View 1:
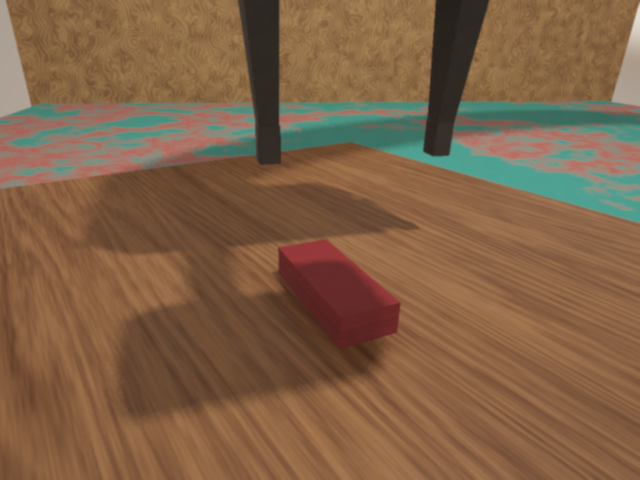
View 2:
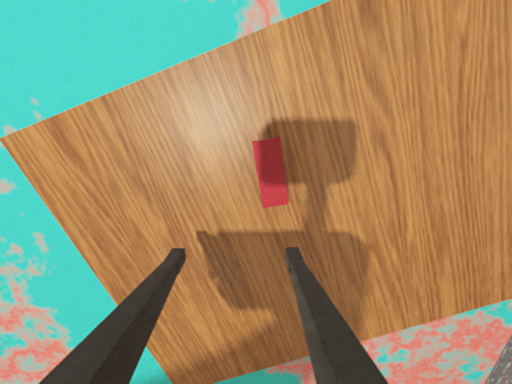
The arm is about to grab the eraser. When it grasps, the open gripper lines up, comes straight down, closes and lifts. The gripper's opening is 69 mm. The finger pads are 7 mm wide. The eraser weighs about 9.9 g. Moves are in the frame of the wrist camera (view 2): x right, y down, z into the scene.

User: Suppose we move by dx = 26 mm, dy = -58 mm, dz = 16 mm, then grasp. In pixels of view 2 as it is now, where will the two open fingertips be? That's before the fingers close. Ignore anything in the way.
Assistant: [226, 172] and [315, 172]

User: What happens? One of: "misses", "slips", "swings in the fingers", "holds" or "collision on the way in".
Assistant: holds

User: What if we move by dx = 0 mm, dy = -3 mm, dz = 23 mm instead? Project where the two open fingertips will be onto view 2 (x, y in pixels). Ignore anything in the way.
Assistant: [196, 240] and [281, 240]

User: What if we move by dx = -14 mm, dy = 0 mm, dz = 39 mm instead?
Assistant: [185, 240] and [262, 239]
